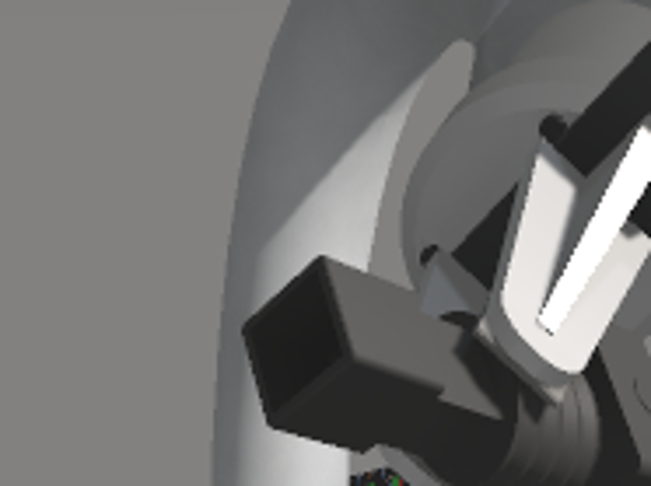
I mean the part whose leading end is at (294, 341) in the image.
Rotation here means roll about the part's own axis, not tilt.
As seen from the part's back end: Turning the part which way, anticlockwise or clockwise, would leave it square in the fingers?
clockwise
